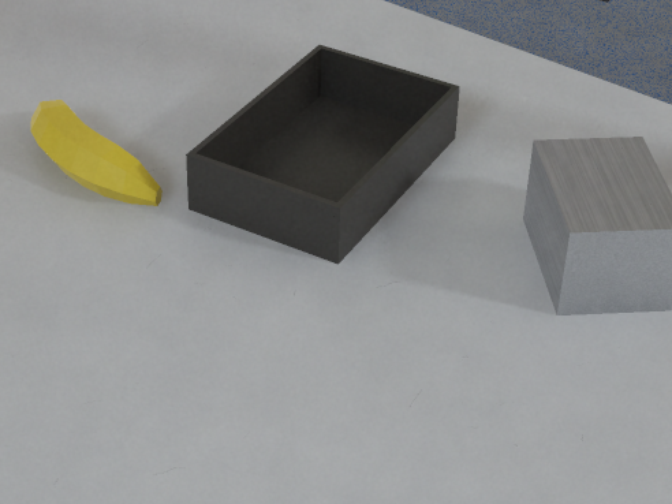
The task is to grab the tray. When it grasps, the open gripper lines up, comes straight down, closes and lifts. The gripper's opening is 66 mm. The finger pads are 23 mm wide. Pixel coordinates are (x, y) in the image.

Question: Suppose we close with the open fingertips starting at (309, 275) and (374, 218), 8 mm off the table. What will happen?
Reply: A finger hits the tray on the way in.
